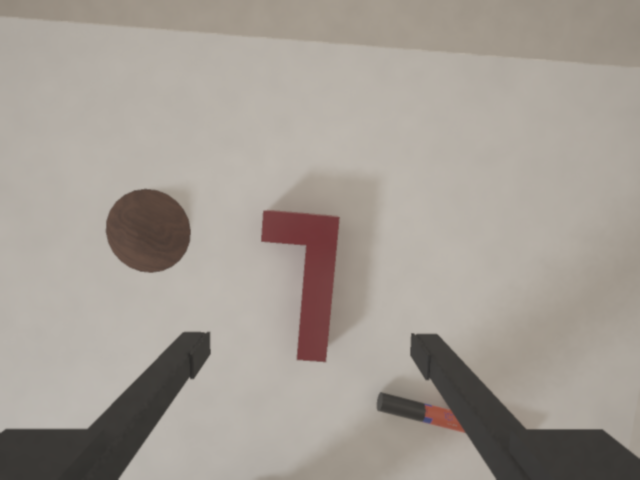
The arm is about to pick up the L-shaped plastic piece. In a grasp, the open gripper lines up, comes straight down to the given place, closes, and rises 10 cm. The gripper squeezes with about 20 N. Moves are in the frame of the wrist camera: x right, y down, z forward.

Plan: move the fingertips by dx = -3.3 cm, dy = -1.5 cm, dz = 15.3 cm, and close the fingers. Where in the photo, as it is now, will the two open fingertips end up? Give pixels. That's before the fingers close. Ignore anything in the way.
[228, 272] and [325, 273]

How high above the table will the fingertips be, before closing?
0.9 cm

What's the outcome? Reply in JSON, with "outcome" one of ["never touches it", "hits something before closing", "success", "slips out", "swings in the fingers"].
{"outcome": "hits something before closing"}

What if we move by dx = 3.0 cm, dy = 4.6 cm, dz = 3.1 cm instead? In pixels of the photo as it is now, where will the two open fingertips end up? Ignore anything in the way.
[290, 417] and [454, 418]

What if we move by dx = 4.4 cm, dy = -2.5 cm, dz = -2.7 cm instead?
[317, 292] and [561, 294]

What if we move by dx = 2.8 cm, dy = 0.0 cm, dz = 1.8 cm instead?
[284, 331] and [460, 332]

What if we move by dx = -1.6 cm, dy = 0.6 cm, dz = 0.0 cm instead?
[170, 356] and [370, 357]
